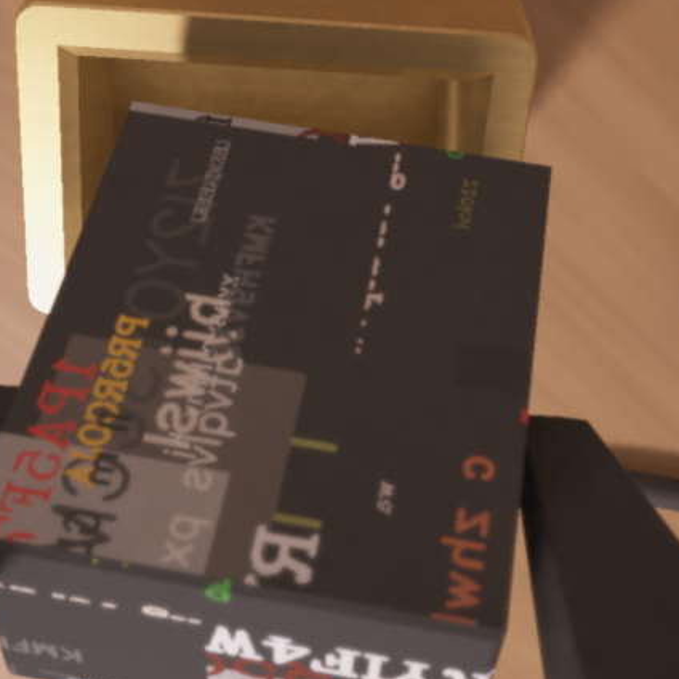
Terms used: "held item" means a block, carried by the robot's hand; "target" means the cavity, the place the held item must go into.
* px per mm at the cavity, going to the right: 8.2
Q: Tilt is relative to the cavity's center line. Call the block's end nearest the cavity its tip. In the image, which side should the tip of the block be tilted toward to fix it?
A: Left
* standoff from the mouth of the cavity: 9.6 mm
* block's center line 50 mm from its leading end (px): (240, 615)
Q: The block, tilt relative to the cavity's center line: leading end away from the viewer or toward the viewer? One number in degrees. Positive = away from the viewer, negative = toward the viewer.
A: -19
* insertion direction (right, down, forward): [0.00, -0.50, 0.87]
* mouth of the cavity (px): (269, 183)
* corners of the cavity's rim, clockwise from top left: (74, 61), (474, 88), (447, 293), (80, 272)
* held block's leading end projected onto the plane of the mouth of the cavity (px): (335, 175)
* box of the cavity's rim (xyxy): [74, 61, 474, 293]
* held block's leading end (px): (335, 214)
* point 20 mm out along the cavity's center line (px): (262, 270)
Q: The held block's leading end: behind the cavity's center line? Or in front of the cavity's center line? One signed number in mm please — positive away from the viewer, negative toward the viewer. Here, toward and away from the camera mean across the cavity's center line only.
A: -1.5
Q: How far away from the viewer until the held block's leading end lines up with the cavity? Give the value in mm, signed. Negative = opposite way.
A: 1.5
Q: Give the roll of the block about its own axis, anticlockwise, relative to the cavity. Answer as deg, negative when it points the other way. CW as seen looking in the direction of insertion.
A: 0
